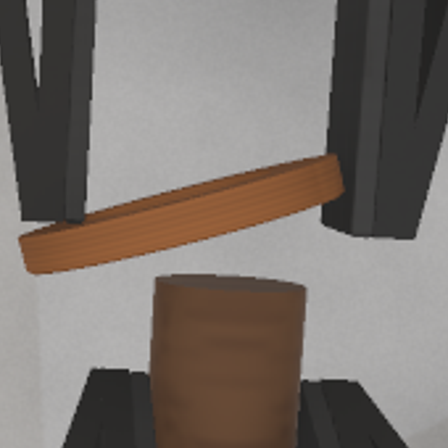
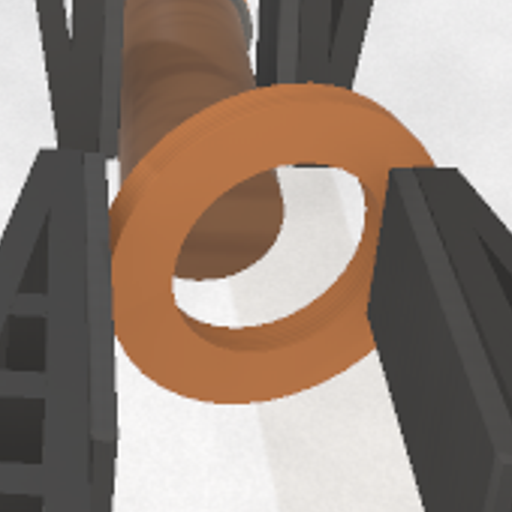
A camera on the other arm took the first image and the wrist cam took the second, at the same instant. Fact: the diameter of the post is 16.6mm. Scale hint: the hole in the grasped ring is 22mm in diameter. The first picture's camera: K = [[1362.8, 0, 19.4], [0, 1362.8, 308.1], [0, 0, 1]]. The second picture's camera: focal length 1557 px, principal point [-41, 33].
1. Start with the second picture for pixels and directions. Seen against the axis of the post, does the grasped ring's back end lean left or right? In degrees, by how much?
right, 17 deg
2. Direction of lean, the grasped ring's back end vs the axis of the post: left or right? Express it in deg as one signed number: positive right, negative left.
+17
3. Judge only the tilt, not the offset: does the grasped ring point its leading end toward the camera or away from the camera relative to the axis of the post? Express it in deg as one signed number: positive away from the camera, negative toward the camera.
-6
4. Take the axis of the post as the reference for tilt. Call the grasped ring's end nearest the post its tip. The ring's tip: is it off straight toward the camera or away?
Toward, by 6°.
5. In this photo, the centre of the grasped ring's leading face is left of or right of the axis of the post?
right
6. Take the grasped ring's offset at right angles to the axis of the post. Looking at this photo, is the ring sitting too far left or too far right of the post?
It's sitting too far right.
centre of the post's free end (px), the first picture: [230, 282]
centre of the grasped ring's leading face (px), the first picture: [183, 232]
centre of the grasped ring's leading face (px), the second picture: [262, 237]
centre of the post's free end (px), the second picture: [202, 213]
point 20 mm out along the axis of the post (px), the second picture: [219, 330]
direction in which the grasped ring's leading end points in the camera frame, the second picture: [-0.24, -0.44, 0.87]
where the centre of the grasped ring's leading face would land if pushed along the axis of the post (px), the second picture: [257, 209]
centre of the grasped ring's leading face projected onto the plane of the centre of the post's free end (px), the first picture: [180, 281]
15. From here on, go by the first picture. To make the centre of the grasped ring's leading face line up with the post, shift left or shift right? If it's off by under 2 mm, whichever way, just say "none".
right
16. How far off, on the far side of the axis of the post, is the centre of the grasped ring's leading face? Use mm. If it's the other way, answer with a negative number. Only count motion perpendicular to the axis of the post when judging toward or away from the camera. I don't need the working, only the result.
-1.5
